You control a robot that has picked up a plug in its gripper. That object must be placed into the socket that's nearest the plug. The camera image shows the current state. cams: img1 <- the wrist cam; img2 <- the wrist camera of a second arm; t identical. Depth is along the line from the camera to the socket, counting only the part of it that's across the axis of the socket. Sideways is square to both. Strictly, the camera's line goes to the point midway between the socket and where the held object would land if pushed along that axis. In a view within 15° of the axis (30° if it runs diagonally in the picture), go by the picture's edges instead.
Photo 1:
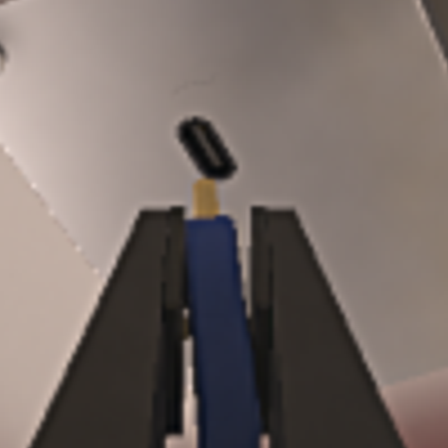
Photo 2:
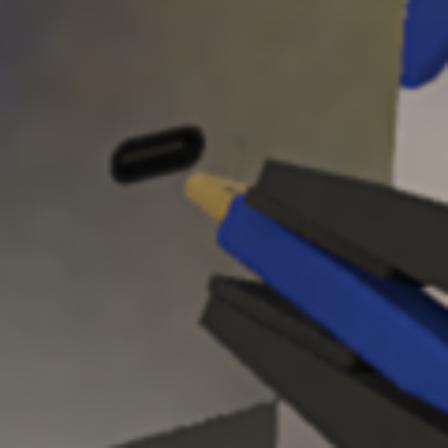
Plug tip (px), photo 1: (205, 205)
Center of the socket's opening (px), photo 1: (206, 150)
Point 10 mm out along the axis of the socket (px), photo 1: (205, 210)
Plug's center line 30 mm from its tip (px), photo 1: (227, 428)
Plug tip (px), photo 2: (219, 190)
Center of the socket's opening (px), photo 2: (157, 154)
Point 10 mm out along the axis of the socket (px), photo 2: (221, 193)
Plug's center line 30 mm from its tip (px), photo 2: (429, 349)
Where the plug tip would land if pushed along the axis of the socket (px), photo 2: (159, 154)
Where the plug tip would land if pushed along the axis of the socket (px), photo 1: (205, 148)
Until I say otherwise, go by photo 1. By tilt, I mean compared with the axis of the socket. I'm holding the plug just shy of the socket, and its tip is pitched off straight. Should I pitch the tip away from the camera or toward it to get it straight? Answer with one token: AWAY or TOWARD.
TOWARD
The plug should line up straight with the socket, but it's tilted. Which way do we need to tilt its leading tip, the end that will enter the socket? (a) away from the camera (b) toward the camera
b
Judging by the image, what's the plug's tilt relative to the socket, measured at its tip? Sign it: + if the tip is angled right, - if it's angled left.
-4°
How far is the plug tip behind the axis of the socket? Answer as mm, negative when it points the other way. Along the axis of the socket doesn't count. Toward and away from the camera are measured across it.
0
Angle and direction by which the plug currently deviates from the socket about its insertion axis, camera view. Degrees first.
25° clockwise
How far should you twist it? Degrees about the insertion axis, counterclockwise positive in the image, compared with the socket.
+25
